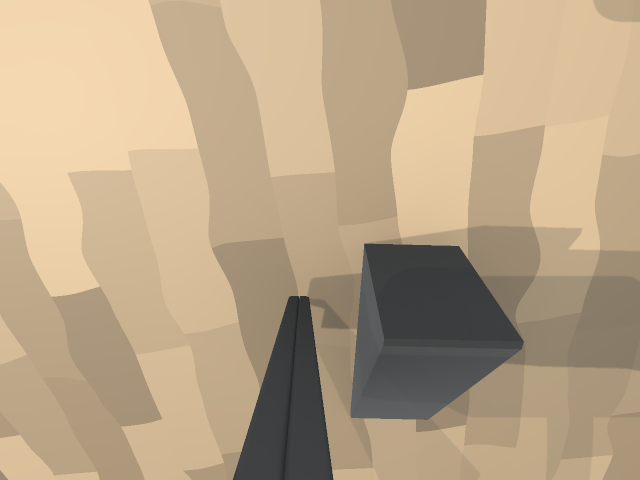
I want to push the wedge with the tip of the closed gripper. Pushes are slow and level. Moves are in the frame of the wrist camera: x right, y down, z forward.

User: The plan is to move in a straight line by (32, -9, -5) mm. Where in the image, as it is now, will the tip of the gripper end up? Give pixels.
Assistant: (406, 277)

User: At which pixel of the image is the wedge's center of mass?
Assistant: (411, 343)

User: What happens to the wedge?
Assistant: It slides, and turns clockwise by about 20° (seen from above).
